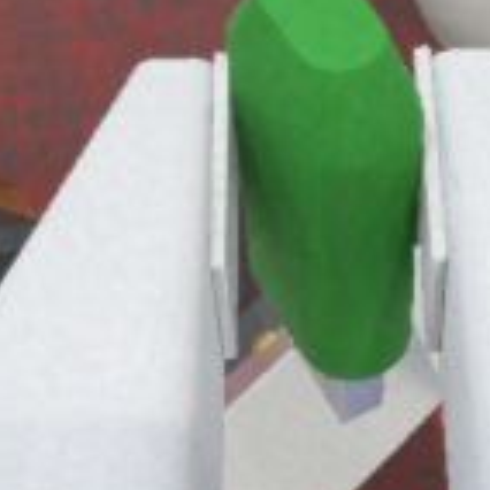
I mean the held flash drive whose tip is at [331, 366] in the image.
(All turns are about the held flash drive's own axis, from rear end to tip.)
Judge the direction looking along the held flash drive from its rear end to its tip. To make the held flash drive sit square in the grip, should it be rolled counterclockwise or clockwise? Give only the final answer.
Clockwise
